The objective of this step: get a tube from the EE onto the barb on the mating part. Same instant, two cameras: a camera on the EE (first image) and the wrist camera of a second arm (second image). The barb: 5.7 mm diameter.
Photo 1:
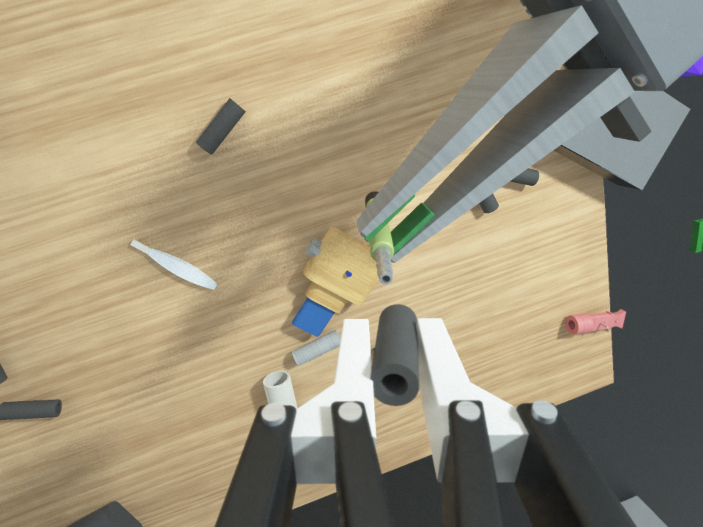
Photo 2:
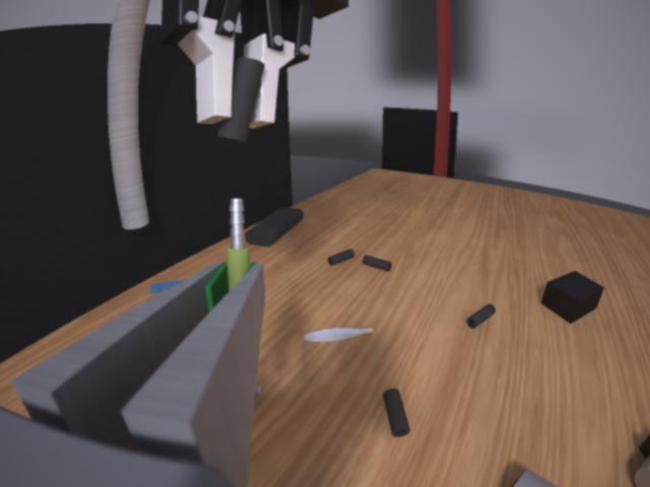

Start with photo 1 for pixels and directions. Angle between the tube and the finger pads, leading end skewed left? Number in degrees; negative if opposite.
-8
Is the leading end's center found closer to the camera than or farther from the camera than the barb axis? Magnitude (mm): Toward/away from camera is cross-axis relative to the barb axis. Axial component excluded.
farther, 0.8 mm
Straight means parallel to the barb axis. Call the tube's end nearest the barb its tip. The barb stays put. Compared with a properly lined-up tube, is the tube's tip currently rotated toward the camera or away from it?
The tip is rotated 12° away from the camera.
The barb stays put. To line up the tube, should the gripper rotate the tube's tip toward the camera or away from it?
Rotate the tip 12° toward the camera.
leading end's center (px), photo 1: [398, 321]
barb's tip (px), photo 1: [386, 278]
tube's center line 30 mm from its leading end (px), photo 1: [394, 381]
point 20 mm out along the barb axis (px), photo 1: [391, 314]
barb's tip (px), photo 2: [236, 198]
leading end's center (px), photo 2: [231, 140]
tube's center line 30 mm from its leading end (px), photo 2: [250, 66]
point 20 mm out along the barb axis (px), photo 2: [236, 146]
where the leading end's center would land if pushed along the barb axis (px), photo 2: [231, 199]
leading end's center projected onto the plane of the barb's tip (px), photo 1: [391, 280]
